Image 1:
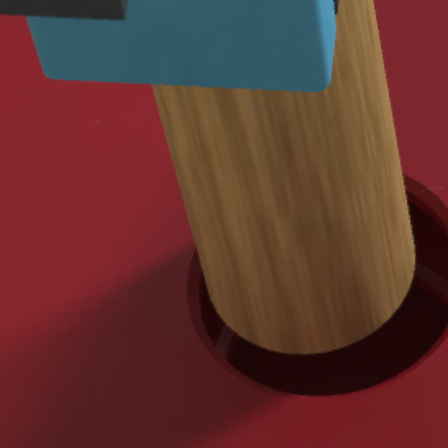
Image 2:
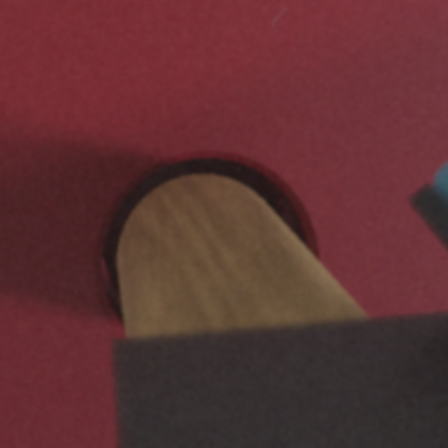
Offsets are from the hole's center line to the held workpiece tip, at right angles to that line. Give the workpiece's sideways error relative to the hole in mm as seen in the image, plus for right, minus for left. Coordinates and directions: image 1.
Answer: -1.4 mm

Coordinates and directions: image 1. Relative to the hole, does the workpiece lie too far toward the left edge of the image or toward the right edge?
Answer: It lies too far toward the left edge.
